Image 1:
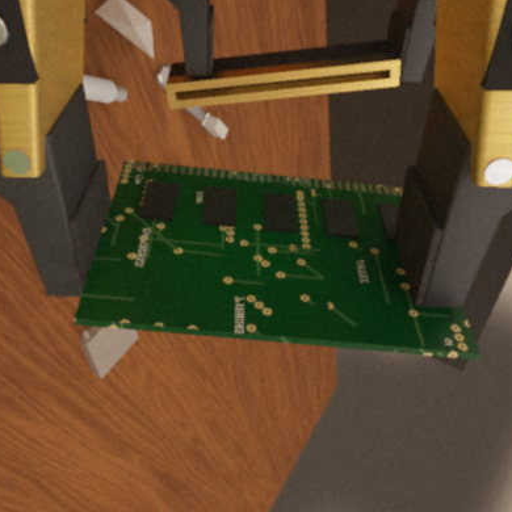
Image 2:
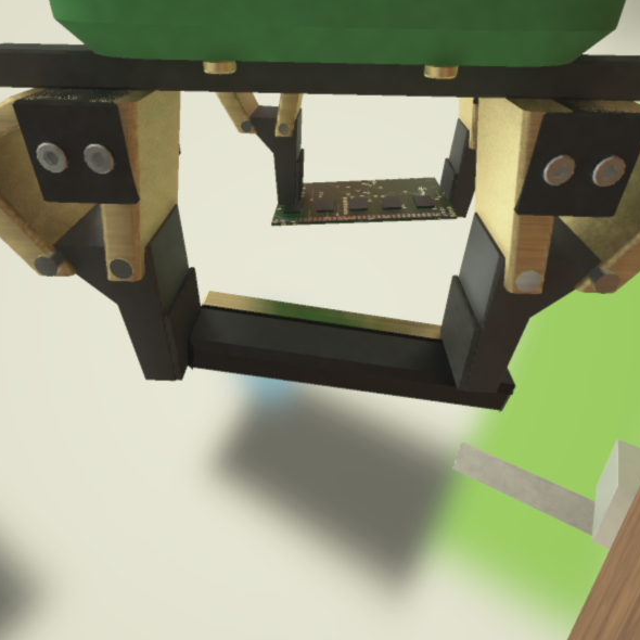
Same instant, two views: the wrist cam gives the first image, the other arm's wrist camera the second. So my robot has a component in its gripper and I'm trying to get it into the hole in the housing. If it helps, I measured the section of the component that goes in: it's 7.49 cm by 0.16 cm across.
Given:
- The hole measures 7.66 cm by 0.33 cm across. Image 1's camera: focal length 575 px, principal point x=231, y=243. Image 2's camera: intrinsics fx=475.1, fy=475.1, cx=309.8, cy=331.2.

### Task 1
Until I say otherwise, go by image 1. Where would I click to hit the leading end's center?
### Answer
x=271, y=176
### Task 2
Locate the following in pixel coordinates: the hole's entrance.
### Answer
x=281, y=85
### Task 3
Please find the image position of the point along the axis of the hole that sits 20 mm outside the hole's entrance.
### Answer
x=285, y=108
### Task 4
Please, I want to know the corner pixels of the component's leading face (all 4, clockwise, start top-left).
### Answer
x=131, y=160, x=408, y=187, x=407, y=192, x=131, y=165
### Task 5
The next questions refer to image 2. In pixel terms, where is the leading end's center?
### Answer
x=362, y=221
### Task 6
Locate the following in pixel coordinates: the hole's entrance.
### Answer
x=349, y=325
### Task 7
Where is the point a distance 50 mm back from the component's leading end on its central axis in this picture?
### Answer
x=358, y=184
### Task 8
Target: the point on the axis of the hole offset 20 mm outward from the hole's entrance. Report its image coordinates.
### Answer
x=347, y=289
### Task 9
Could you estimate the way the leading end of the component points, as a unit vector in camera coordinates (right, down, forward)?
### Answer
[-0.05, 0.55, -0.83]
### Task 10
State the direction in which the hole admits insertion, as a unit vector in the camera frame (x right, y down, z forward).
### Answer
[-0.04, 0.59, -0.81]
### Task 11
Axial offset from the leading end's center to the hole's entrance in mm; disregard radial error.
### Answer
70 mm
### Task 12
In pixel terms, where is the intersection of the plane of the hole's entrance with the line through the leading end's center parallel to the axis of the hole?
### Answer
x=375, y=318
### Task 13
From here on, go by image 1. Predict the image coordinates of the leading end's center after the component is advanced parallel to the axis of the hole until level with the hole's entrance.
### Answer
x=261, y=77
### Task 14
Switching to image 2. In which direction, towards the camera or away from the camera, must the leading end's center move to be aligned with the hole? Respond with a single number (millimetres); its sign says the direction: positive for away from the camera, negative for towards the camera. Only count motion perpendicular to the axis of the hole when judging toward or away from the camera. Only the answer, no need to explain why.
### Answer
2
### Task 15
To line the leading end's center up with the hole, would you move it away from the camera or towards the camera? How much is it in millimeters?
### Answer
away, 2 mm
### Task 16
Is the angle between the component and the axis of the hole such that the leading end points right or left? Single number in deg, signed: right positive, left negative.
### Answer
-1
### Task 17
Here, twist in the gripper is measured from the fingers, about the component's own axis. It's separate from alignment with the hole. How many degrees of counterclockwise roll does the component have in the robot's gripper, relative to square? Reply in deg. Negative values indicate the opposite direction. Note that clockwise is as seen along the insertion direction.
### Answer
-6
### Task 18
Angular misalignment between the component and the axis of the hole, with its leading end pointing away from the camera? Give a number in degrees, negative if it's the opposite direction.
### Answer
-3
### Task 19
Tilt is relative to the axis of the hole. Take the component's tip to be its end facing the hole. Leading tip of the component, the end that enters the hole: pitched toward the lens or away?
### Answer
Toward the lens
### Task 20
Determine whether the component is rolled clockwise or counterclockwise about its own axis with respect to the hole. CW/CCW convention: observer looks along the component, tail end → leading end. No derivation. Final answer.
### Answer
clockwise
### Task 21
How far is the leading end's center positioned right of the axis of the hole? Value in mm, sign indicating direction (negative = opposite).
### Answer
8
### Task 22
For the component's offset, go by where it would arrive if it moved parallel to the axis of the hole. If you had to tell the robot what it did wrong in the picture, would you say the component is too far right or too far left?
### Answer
I'd say it's too far right.
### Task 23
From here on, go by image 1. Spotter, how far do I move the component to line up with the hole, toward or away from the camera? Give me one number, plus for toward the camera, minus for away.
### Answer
-4 mm
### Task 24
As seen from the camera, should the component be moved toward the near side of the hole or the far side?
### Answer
far
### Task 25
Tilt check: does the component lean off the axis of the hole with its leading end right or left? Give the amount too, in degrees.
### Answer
right, 1°
